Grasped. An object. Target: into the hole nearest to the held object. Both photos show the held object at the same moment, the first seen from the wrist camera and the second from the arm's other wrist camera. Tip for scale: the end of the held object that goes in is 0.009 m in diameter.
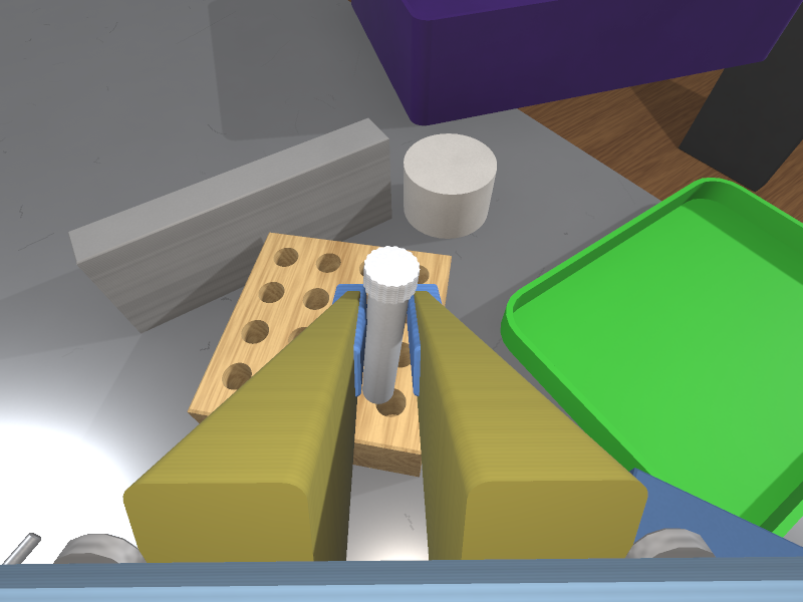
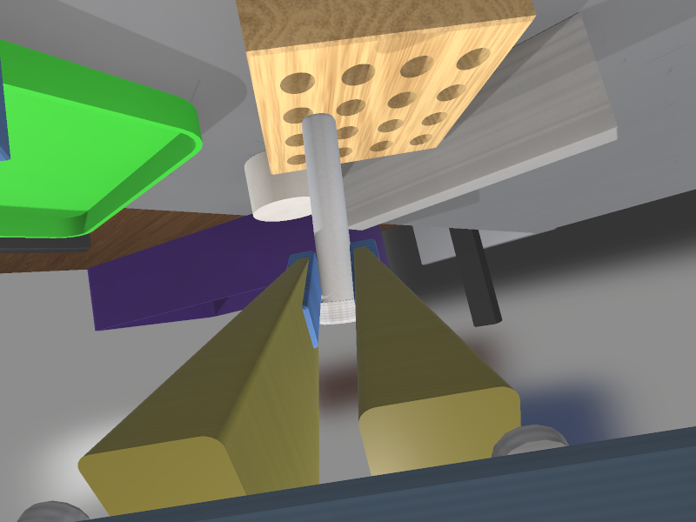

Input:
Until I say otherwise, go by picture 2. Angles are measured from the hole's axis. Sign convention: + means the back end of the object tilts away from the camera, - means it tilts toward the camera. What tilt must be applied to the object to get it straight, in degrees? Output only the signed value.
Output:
-5
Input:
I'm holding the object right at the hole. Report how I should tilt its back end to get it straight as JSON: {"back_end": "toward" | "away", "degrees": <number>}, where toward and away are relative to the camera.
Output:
{"back_end": "toward", "degrees": 5}
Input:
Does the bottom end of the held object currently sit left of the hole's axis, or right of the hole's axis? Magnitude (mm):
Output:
right, 3.3 mm
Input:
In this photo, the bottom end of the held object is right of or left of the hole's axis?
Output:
right
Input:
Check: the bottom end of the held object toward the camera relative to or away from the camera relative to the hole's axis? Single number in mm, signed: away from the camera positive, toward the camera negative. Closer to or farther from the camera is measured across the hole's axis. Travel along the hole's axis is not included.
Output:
-1.8
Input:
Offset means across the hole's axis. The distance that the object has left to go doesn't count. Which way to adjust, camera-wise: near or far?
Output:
Far.
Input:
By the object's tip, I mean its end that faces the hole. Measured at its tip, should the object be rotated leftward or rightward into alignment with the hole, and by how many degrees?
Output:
Leftward, 5°
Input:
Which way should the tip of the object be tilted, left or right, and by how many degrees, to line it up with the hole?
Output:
Left, 5 degrees
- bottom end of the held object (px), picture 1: (377, 391)
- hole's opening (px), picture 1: (390, 402)
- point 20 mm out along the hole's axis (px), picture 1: (389, 374)
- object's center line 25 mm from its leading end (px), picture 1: (383, 343)
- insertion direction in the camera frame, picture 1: [0.02, 0.57, 0.82]
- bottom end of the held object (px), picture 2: (318, 119)
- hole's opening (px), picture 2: (297, 83)
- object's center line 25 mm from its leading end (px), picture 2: (329, 213)
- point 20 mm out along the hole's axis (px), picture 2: (312, 152)
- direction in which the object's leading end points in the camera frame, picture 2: [-0.12, -0.99, 0.05]
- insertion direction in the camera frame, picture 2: [-0.21, -0.97, 0.14]
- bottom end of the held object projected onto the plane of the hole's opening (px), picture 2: (308, 77)
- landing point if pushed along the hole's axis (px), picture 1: (379, 407)
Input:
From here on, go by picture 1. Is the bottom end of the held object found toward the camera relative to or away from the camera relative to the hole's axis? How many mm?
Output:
toward, 1.3 mm
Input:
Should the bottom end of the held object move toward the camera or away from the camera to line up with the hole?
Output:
away
